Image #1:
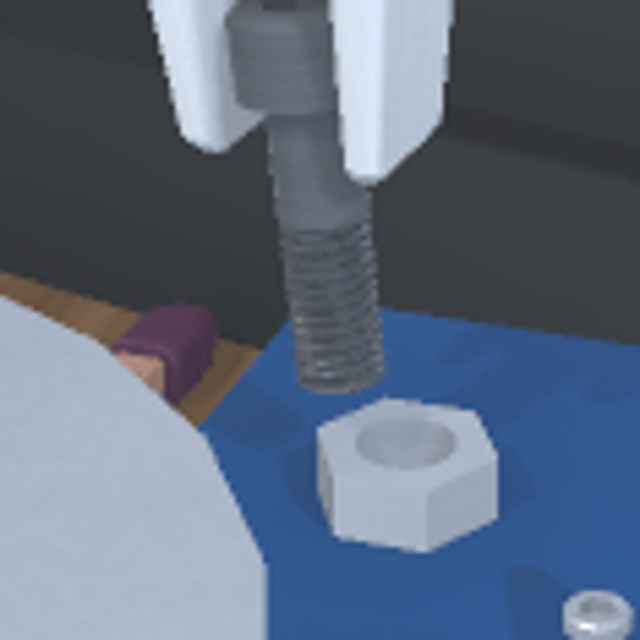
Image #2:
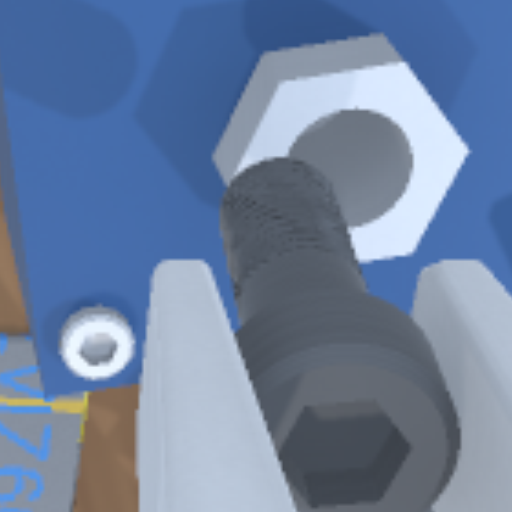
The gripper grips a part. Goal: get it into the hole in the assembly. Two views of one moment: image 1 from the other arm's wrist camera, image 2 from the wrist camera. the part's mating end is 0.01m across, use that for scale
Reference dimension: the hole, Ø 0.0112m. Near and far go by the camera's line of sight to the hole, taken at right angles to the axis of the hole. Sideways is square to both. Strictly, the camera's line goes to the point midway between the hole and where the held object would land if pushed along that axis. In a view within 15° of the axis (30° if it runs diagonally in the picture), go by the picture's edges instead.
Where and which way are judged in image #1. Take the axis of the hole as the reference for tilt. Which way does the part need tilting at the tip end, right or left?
Left
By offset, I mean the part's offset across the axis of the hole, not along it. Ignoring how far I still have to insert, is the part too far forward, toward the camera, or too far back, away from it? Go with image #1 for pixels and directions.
It's too far back.
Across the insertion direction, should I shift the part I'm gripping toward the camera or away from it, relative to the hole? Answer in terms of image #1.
I should shift it toward the camera.
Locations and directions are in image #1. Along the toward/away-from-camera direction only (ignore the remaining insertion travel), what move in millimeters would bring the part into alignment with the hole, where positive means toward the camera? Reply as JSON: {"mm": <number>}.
{"mm": 2.8}
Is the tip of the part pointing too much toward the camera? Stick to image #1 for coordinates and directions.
Yes
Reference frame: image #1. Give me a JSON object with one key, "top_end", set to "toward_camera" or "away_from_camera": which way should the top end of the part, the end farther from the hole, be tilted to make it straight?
{"top_end": "toward_camera"}
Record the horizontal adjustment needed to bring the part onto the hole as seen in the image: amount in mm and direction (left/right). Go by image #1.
6.9 mm right
